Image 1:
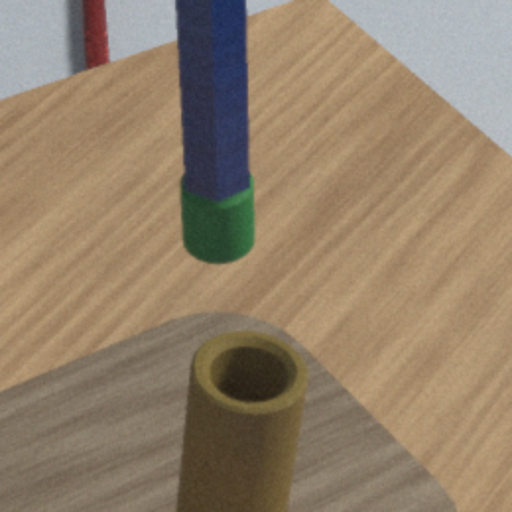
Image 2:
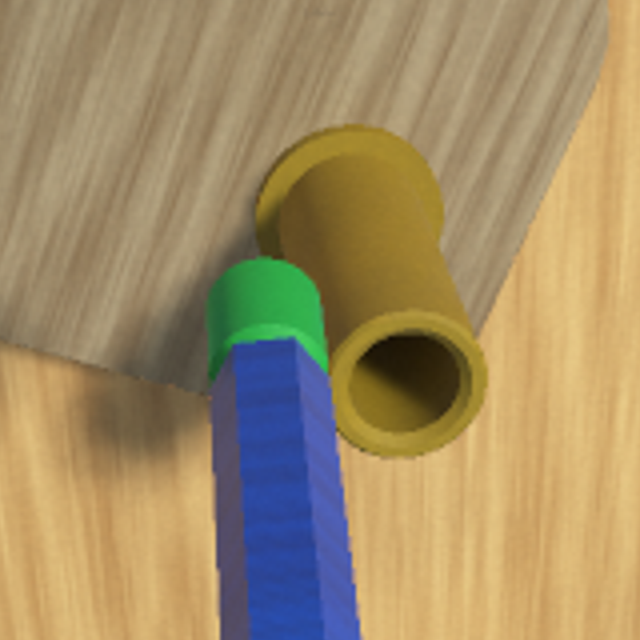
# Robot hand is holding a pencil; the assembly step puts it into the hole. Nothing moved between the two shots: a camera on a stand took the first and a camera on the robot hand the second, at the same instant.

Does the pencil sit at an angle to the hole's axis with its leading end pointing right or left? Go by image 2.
Right

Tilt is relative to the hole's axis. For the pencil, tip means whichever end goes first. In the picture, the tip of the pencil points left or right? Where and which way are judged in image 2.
right

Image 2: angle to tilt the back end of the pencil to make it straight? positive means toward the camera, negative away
+4.5°

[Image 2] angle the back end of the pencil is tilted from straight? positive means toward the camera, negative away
-4.5°

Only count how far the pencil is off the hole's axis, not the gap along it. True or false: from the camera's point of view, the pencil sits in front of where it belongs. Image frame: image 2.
True
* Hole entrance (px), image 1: (249, 369)
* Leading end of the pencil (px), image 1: (219, 245)
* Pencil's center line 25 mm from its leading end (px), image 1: (212, 67)
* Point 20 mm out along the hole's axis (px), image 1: (268, 228)
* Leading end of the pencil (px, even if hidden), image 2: (262, 300)
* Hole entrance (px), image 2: (406, 389)
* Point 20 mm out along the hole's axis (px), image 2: (454, 533)
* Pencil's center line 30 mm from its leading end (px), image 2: (285, 576)
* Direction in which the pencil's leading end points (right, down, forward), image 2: [-0.08, -0.68, 0.73]
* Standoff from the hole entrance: 4 mm
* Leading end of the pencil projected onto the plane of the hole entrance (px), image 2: (256, 272)
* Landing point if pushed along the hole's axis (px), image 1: (215, 275)

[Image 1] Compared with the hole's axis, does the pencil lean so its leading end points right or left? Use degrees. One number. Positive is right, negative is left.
5.9

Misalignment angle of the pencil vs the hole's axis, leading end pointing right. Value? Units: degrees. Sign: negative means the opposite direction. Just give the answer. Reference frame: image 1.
5.9

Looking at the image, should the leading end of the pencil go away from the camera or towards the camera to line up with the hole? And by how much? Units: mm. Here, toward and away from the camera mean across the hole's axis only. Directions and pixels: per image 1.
Towards, 14 mm

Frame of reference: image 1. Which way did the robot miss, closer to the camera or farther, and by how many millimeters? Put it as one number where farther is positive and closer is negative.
+14 mm
